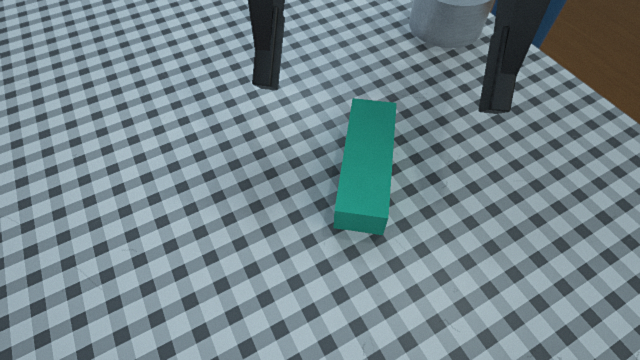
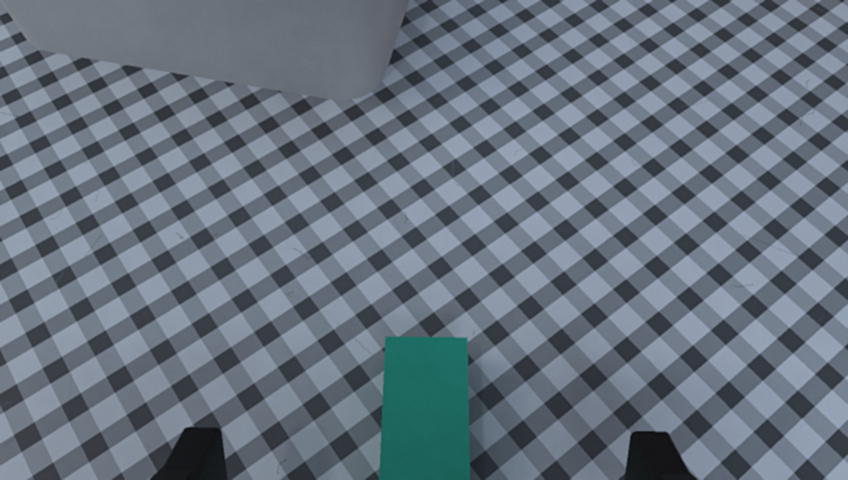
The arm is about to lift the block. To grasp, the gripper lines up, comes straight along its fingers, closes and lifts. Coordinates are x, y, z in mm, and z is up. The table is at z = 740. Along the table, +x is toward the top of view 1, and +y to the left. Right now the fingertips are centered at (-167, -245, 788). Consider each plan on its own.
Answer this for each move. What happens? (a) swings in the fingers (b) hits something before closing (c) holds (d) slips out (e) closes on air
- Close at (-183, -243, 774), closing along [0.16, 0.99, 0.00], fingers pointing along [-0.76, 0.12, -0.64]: e
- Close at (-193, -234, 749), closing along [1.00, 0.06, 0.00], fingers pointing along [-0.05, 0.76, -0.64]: b
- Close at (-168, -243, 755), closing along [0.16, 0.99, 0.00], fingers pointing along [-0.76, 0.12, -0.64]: c
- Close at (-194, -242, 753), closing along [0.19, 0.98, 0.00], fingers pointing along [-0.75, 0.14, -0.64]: c
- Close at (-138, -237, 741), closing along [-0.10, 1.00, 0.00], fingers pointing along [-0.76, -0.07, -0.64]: b
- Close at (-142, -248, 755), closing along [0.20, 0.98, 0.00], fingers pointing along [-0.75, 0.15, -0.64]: c
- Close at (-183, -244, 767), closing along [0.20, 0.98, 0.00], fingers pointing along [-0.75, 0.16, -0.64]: e
